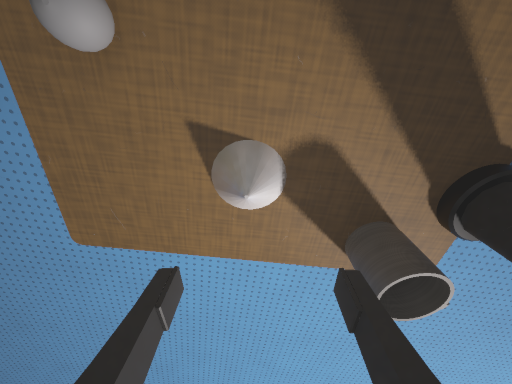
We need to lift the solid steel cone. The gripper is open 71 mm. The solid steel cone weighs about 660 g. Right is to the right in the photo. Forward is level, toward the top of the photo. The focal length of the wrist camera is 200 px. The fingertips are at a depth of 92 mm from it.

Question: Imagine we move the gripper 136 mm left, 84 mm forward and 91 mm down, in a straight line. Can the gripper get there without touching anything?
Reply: Yes

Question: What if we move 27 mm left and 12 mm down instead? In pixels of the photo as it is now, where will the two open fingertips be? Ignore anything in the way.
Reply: [137, 257] and [274, 258]

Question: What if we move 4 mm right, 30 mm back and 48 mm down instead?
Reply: [215, 251] and [311, 252]

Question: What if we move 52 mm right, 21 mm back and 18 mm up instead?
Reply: [296, 348] and [465, 350]

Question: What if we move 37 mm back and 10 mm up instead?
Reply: [187, 344] and [328, 346]
